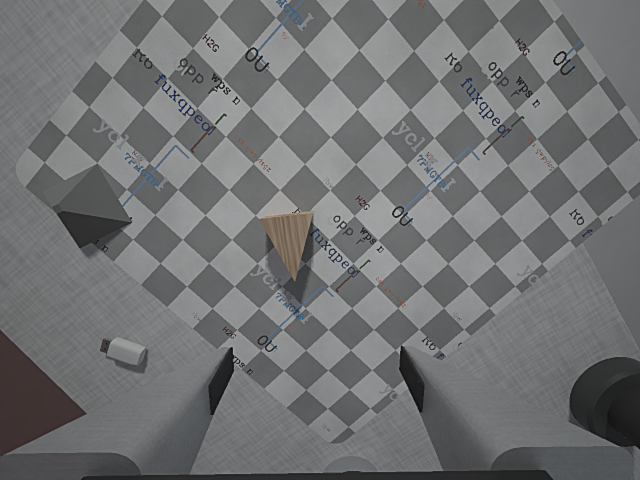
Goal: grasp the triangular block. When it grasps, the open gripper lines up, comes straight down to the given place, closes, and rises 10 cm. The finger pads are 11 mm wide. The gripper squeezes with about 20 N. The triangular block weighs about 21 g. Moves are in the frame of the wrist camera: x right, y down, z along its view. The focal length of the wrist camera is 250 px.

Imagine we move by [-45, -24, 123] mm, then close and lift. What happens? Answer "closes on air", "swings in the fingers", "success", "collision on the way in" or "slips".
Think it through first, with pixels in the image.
Open fingertips: [231, 269] and [308, 269]
Their height above the table: 7 mm
Way in: clear.
The fingers overlap it by 23 mm from their tips.
Width at the pads: 6 mm
Once gripped, the pads press on it about 20° from head-on.
Weight: about 21 g
Center of mass: [290, 235], 32 mm horizontally from the middle of where it's gripped
The pads can hold that.
Answer: success
